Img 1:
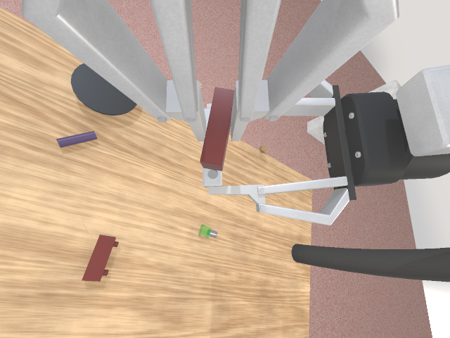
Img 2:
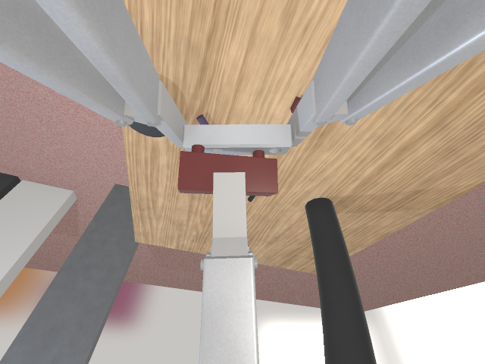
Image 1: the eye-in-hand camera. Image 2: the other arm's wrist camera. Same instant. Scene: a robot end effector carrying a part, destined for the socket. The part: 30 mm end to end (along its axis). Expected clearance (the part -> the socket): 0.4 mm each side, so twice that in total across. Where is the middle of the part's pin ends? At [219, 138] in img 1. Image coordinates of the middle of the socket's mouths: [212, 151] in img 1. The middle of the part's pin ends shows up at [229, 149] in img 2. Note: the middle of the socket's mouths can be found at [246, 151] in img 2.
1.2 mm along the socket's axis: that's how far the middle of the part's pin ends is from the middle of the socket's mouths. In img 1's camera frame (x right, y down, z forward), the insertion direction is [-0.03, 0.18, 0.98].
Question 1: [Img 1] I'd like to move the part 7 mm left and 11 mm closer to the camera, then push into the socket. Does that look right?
No. Twist the part 12 degrees counterclockwise, as seen from its back end. Then make that move, and slide it straight in.
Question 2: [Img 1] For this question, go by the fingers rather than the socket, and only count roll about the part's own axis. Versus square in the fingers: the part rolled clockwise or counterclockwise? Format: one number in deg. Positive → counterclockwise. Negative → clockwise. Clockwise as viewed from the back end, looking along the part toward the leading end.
-11
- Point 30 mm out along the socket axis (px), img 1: [210, 140]
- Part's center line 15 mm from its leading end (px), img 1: [219, 132]
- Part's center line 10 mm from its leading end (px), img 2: [229, 163]
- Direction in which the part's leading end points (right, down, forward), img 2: [0.01, -0.98, 0.19]
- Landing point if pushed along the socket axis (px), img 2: [229, 147]
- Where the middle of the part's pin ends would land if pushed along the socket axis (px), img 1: [219, 139]
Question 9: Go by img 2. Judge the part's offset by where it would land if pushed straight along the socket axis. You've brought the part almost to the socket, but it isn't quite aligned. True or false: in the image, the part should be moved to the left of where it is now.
False
